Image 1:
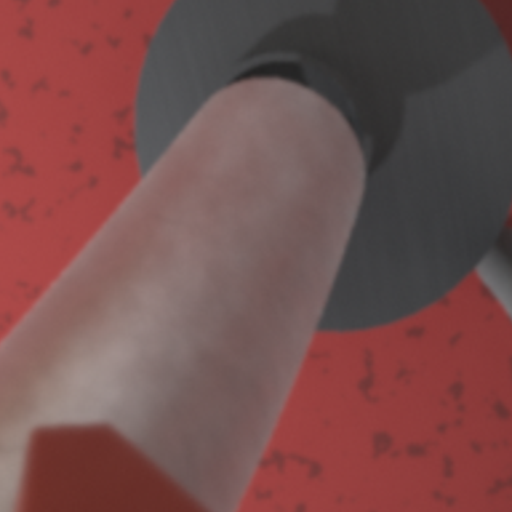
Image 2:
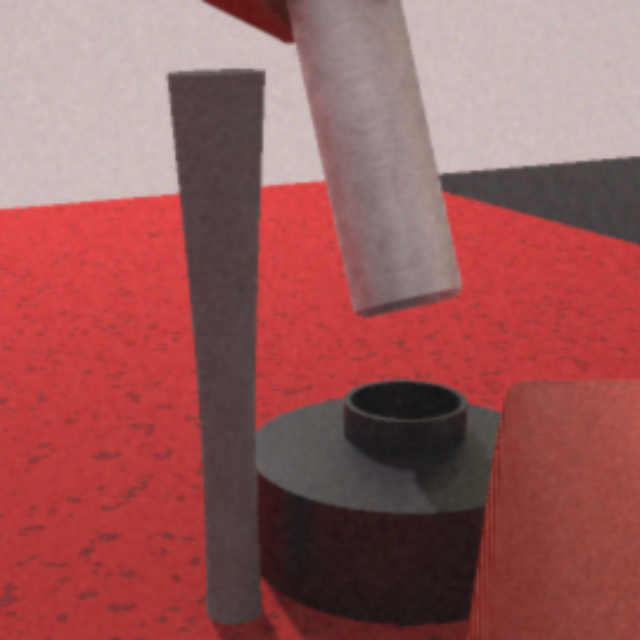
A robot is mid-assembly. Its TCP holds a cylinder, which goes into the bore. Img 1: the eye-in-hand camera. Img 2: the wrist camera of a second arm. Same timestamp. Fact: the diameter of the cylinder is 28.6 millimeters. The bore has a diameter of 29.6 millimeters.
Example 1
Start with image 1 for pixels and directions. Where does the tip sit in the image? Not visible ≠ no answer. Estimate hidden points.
(276, 162)
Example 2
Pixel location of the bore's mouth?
(284, 142)
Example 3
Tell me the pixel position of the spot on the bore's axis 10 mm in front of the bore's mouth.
(284, 149)
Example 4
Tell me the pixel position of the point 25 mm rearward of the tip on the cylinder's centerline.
(230, 245)
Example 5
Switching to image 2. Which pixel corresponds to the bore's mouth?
(405, 399)
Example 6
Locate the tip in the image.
(409, 307)
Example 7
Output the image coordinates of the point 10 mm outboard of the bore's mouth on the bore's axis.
(406, 364)
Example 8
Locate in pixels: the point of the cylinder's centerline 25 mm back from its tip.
(389, 213)
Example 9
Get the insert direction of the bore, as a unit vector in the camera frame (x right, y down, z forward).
[0.03, 0.93, 0.37]
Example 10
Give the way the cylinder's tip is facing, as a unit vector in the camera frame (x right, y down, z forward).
[0.22, 0.97, 0.04]
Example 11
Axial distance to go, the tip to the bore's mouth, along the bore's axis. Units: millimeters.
25 mm
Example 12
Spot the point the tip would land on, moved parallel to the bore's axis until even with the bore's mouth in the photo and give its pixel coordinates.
(406, 398)
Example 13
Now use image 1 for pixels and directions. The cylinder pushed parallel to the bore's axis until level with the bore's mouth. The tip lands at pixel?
(278, 142)
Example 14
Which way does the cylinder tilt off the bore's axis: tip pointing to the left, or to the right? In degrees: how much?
right, 11°
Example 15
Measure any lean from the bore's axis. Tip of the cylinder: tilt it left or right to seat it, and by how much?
Left by 11°
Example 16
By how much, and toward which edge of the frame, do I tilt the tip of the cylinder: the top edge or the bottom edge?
18° toward the bottom edge
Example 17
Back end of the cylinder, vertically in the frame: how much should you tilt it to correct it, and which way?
18°, up
